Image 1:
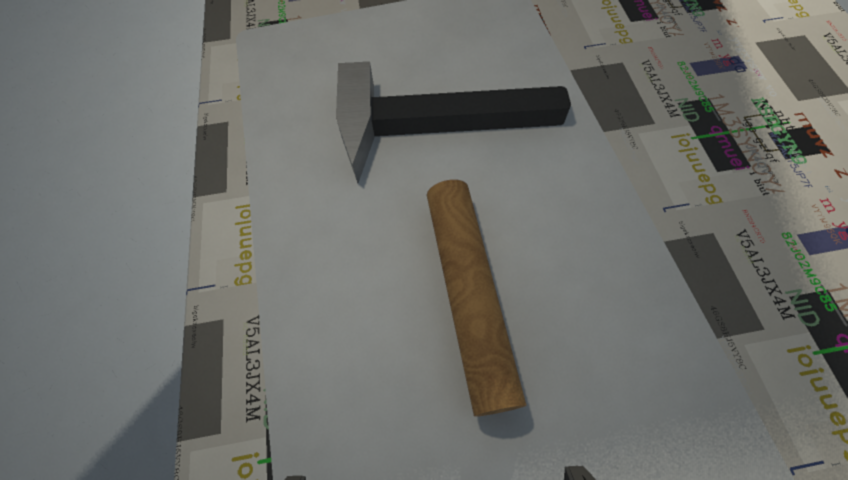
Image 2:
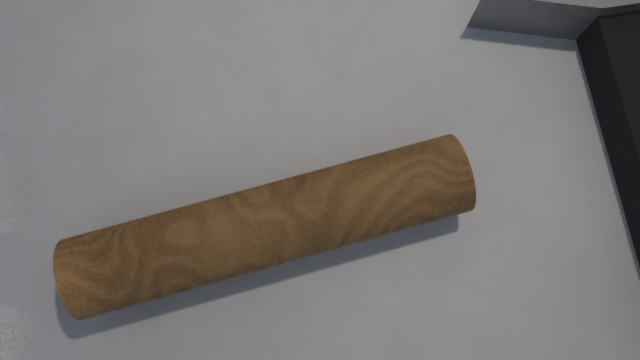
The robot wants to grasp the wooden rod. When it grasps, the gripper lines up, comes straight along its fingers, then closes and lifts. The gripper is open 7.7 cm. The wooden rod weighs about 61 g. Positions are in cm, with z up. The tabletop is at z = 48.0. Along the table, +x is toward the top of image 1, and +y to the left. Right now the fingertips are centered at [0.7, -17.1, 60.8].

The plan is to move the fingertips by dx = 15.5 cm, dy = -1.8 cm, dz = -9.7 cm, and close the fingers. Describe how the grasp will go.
It slips out as the fingers close.

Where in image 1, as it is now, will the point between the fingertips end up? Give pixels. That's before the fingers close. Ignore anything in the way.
[460, 201]

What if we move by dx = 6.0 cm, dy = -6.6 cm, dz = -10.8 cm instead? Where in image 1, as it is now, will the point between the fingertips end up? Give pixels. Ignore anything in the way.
[547, 352]
